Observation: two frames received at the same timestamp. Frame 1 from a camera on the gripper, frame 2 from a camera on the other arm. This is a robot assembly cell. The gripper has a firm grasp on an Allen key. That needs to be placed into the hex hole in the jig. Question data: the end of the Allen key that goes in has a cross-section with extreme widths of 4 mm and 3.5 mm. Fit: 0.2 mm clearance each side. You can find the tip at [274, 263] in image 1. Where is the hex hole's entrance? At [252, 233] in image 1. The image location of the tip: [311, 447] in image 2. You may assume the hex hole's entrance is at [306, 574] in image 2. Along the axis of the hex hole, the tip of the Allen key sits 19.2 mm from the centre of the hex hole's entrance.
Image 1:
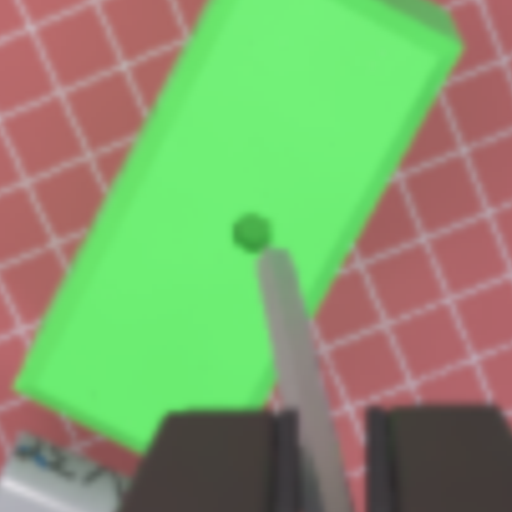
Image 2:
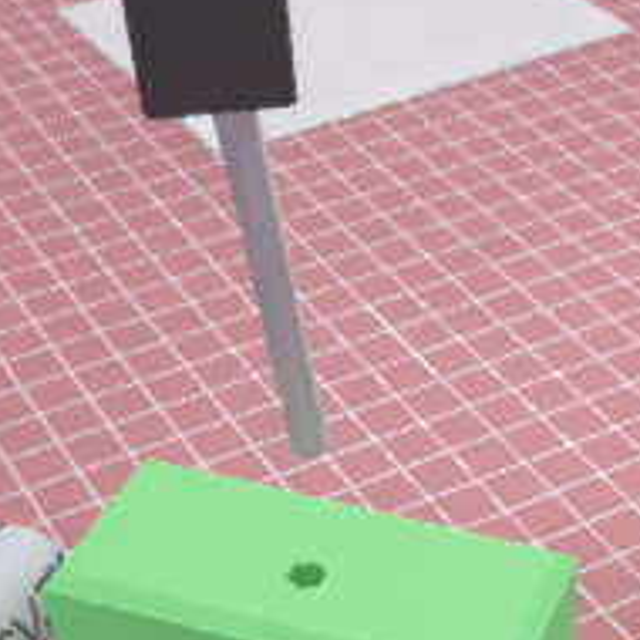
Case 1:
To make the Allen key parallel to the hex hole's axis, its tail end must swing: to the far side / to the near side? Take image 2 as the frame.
far side
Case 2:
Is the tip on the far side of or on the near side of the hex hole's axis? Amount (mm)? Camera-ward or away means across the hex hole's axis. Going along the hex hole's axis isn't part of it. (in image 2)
2.5 mm to the near side
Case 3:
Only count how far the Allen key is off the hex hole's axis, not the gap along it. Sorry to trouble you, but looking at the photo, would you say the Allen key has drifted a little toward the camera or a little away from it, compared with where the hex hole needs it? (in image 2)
toward
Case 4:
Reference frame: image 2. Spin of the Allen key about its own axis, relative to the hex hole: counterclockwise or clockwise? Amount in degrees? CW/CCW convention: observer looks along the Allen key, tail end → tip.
Hard to tell from this view: probably between 9° counterclockwise and 40° counterclockwise. A closer look or another angle would help.
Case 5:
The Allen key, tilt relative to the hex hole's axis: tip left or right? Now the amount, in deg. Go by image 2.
5° right
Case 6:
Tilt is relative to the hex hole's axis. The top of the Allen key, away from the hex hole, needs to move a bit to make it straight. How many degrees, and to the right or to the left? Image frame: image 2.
5° to the right
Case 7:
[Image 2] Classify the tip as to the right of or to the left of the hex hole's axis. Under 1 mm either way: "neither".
right
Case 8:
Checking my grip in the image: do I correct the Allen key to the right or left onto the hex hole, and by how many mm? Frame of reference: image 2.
Left, 2.0 mm
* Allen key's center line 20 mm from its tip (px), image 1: [292, 344]
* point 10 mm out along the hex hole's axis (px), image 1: [250, 258]
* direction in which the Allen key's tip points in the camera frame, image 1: [-0.08, -0.38, 0.92]
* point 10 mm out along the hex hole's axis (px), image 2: [298, 504]
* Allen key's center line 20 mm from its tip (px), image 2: [275, 286]
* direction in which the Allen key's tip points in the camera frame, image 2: [0.07, 0.62, 0.78]
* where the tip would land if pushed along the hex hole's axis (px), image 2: [326, 587]
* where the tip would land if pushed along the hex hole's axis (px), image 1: [277, 214]
